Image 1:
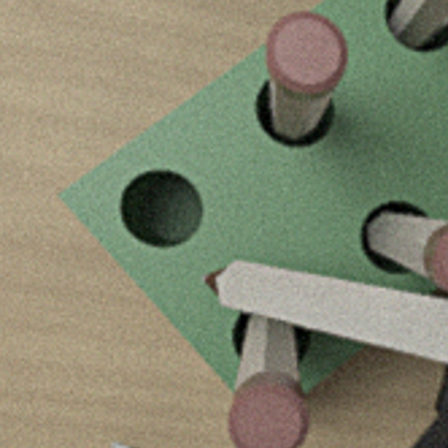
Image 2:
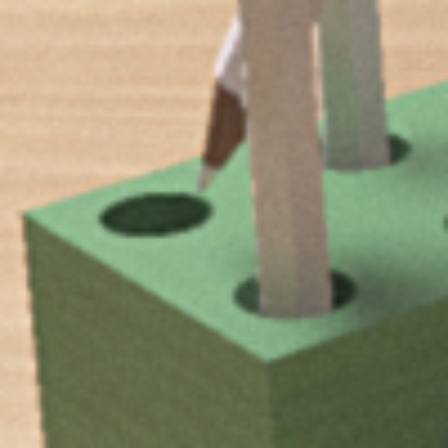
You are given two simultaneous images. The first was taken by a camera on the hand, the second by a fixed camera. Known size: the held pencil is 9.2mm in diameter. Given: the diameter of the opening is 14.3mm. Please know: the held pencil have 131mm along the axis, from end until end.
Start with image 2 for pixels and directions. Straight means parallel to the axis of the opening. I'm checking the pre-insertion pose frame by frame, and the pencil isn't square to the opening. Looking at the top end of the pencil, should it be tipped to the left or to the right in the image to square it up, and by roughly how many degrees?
To the left, about 26°
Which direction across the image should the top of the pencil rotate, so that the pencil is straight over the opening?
Left
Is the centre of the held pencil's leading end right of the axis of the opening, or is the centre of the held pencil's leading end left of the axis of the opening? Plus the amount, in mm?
5.6 mm right
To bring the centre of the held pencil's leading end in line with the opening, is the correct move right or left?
left
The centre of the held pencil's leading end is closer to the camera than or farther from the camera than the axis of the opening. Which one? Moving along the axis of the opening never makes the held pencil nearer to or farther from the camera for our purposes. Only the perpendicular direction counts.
closer
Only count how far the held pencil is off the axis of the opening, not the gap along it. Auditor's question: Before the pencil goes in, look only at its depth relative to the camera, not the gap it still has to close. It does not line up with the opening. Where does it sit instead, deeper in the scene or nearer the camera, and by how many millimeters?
Nearer the camera, 13.1 mm
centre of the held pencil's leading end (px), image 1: (203, 278)
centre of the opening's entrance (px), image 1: (161, 208)
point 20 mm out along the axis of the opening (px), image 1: (151, 209)
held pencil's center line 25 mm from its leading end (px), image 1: (268, 292)
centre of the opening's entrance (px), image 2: (156, 214)
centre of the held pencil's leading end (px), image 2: (200, 189)
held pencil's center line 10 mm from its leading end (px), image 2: (232, 118)
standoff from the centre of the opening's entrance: 8.1 mm
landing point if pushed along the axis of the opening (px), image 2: (205, 253)
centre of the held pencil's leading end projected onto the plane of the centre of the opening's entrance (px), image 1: (206, 275)
